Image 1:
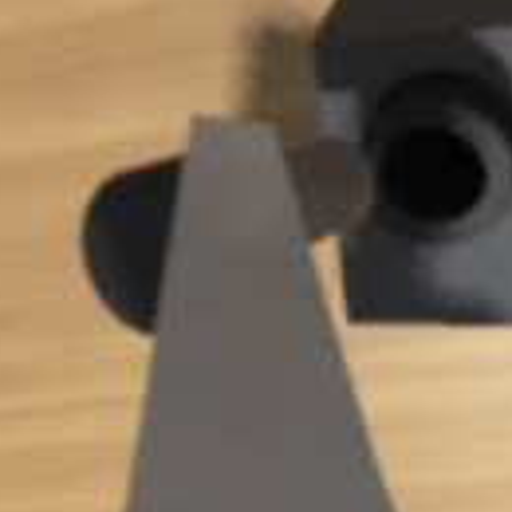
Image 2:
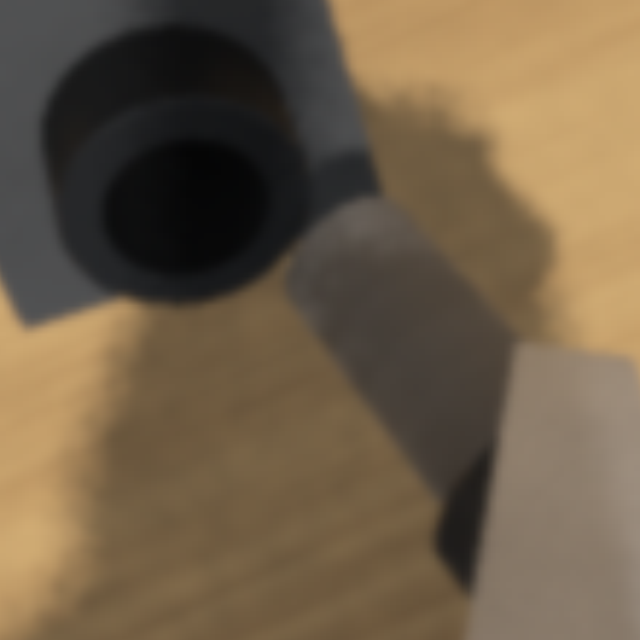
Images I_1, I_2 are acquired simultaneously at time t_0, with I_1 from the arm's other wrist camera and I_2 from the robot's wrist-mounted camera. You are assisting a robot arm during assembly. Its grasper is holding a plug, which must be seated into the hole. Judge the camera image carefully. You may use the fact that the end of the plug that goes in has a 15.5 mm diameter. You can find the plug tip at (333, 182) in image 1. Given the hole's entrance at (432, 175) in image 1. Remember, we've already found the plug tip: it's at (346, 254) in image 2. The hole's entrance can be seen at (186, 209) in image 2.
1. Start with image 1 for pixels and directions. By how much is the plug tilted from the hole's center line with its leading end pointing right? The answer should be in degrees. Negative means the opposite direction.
21.9
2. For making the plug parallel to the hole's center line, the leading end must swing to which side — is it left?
Yes
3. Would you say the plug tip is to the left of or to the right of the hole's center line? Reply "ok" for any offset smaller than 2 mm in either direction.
Left
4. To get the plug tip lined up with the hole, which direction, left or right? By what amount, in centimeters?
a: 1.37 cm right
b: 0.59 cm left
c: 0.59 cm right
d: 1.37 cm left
a
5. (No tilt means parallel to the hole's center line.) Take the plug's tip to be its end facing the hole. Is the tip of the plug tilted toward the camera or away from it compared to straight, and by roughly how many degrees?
Away from the camera, 6.7°
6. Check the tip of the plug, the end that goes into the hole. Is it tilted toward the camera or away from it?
Away from it
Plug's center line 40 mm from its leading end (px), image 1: (174, 244)
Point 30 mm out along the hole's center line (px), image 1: (403, 273)
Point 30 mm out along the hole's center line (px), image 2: (243, 419)
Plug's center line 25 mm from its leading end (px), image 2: (497, 437)
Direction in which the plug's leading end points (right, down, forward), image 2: [-0.56, -0.72, 0.41]
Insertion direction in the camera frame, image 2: [-0.24, -0.72, 0.65]
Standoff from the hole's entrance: 0.92 cm
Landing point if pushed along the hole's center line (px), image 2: (326, 195)
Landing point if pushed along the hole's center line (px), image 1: (344, 156)
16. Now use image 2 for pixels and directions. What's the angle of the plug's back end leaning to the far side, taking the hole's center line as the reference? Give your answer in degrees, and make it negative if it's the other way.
14.4
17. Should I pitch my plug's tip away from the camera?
Yes.
